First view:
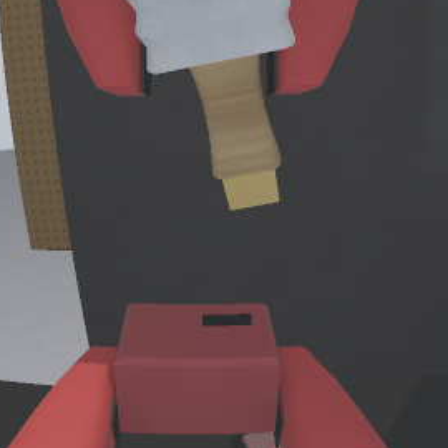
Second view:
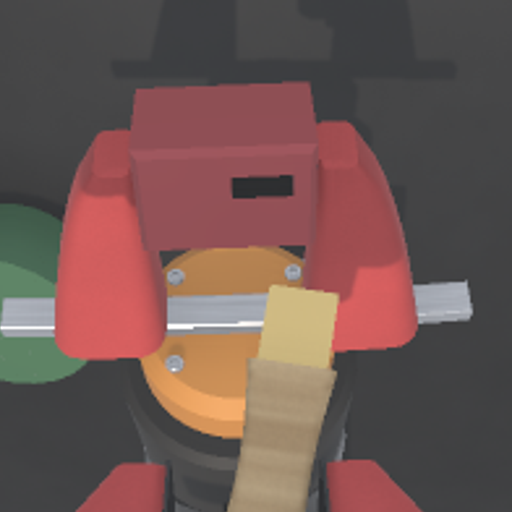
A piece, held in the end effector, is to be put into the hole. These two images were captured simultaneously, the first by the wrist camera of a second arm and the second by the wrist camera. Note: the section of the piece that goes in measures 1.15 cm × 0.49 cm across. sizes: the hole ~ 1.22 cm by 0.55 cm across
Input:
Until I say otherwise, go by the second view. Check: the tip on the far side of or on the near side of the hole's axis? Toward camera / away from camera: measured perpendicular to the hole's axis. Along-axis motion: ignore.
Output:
Near side
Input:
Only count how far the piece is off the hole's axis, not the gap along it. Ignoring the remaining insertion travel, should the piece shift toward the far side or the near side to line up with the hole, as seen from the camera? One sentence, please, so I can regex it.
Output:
It should shift toward the far side.
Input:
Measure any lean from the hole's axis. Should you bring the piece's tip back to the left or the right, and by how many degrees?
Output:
The left, 13°
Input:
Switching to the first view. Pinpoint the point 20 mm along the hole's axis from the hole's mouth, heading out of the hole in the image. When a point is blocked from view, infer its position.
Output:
(229, 245)
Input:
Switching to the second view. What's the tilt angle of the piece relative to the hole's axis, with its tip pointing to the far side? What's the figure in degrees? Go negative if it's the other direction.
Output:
-29
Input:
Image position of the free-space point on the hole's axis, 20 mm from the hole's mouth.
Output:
(267, 261)
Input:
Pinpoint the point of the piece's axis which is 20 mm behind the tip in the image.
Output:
(285, 409)
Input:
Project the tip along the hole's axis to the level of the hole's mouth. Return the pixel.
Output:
(292, 173)
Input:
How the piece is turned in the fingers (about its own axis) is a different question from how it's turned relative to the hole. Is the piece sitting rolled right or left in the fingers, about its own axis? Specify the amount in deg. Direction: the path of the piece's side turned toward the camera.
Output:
3 deg left
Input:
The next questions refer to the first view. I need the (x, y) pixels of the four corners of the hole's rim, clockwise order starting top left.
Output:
(202, 314), (251, 313), (253, 325), (202, 325)
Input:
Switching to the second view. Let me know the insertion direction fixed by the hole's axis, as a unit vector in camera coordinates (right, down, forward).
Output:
[0.00, -0.58, 0.81]
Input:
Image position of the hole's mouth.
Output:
(262, 187)
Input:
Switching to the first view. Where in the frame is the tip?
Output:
(253, 198)
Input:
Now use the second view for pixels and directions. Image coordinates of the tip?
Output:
(304, 292)
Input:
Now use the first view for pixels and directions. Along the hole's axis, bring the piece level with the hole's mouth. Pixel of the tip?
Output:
(249, 313)
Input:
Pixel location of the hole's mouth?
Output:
(227, 319)
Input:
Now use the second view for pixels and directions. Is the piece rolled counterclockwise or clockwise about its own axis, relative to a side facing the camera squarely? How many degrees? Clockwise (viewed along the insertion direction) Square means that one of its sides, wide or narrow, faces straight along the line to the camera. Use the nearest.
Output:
1 deg counterclockwise
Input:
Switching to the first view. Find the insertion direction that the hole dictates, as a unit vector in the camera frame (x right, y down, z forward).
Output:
[0.00, 0.99, 0.16]
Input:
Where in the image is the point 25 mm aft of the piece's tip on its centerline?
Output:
(236, 117)
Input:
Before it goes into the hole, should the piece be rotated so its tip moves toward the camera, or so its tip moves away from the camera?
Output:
It should be rotated so its tip moves toward the camera.
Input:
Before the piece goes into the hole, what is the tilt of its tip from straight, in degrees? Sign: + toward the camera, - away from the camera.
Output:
-30°
